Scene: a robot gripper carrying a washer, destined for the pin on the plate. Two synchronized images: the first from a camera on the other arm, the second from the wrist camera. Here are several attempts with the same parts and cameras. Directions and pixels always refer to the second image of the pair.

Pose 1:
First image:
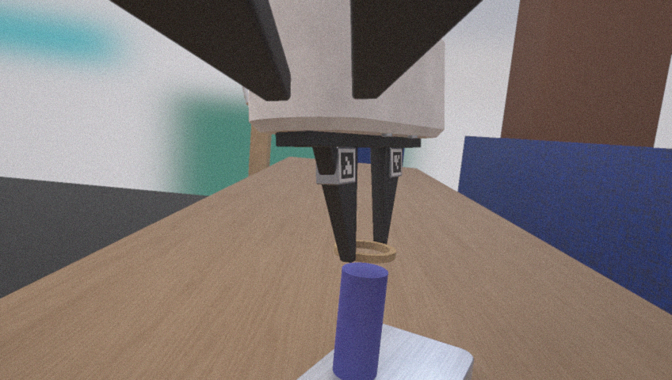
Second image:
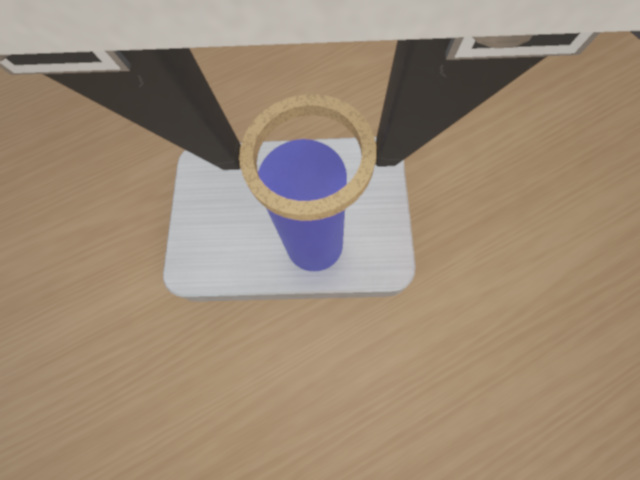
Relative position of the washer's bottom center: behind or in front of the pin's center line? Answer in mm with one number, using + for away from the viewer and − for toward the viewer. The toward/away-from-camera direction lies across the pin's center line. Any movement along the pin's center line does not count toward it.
-0.5
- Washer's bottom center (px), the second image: (308, 159)

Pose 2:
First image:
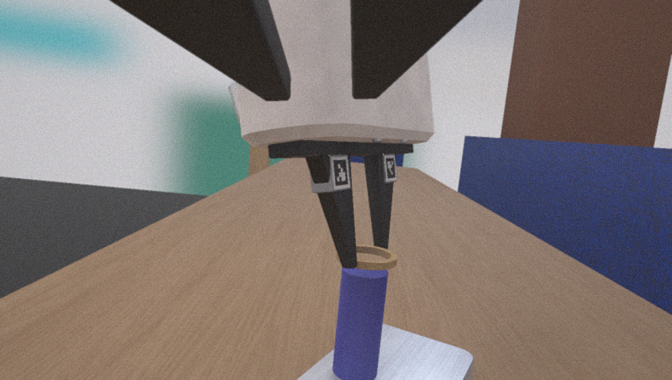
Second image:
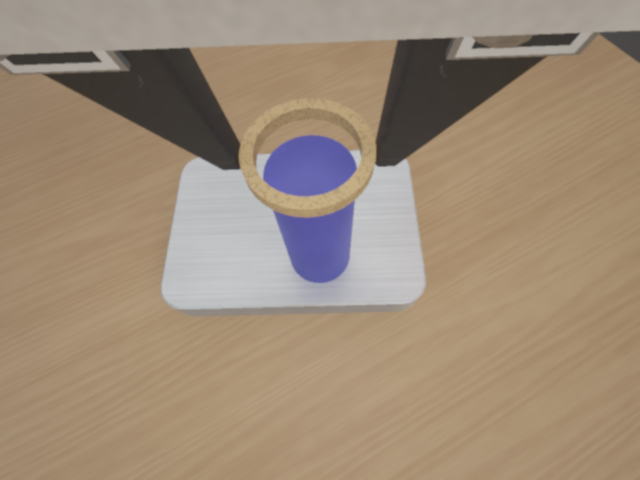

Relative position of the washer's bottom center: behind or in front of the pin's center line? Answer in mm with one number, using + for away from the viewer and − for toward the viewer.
0.0
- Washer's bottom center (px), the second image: (308, 159)

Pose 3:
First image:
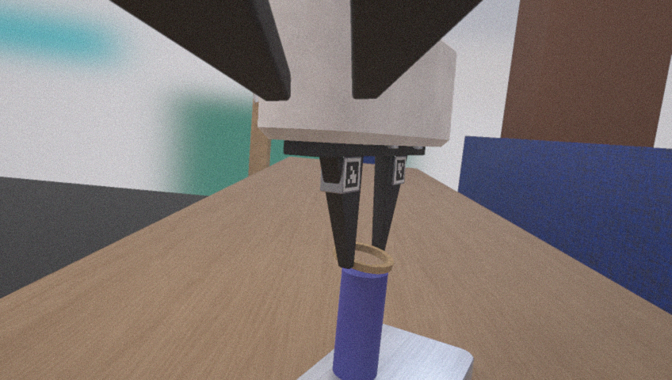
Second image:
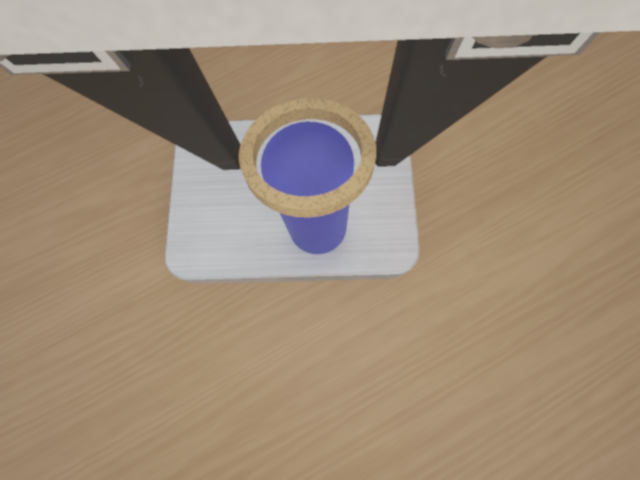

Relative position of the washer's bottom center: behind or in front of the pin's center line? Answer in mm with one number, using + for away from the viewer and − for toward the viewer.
-2.0
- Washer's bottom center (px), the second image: (308, 159)

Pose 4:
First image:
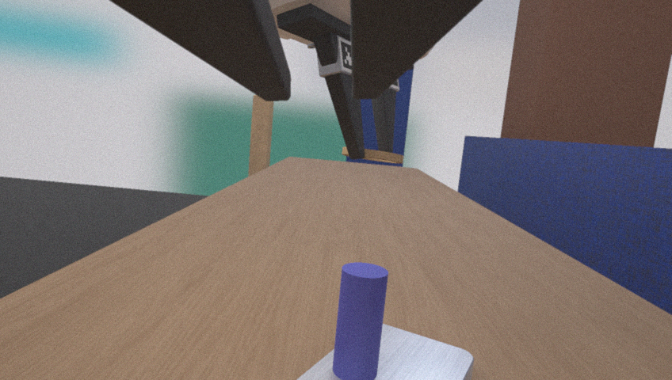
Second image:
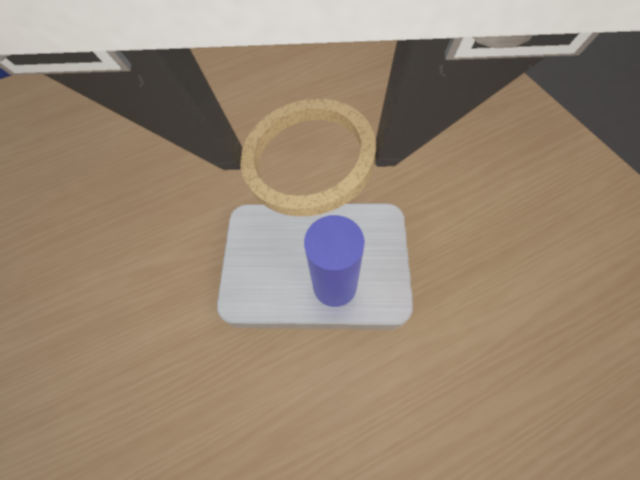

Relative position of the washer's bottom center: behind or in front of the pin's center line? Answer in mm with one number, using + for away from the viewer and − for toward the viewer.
-4.7
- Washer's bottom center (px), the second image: (309, 159)
